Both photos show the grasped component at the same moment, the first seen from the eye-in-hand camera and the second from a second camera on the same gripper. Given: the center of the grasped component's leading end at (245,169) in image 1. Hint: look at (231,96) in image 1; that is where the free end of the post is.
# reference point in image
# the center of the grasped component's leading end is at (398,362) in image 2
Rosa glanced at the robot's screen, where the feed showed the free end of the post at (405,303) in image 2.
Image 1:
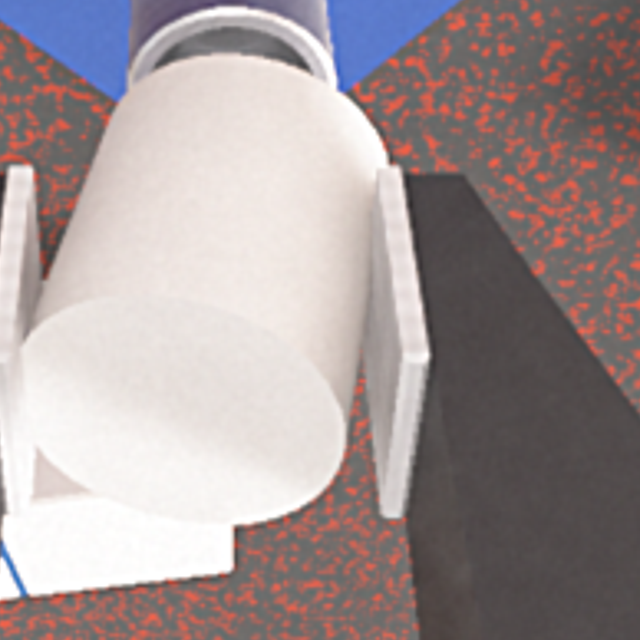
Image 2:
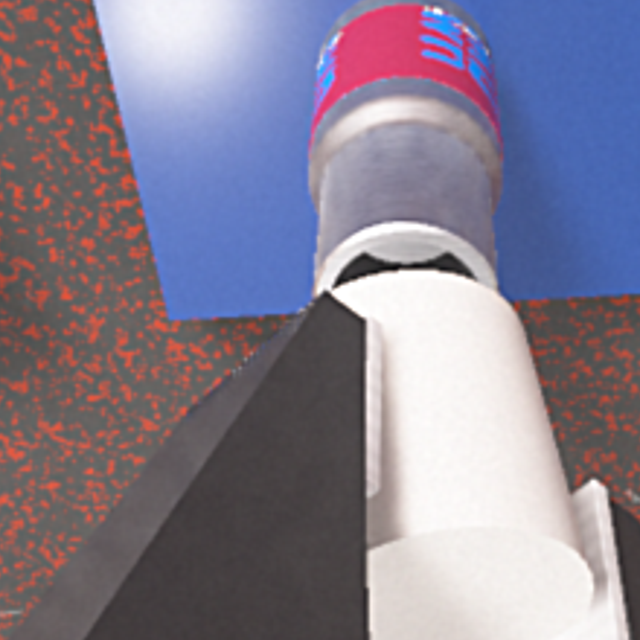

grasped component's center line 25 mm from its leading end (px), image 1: (178,409)
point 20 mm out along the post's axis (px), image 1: (237,266)
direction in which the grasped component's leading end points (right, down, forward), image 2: [-0.15, -0.76, 0.64]
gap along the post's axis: 9.2 mm
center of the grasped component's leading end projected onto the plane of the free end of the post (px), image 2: (398,298)
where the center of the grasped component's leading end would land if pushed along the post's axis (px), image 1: (241,96)
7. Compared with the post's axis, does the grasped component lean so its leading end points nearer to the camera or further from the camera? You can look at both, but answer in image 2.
nearer
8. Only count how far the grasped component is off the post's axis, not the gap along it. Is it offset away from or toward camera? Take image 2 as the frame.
Toward
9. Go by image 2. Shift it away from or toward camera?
Away
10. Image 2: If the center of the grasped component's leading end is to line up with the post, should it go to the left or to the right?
right
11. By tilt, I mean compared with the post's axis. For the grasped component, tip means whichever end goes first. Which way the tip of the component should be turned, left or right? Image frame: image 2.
It should be turned to the right.
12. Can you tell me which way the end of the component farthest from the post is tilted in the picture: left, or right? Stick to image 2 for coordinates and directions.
Right
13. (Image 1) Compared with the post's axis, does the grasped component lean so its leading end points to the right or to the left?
right
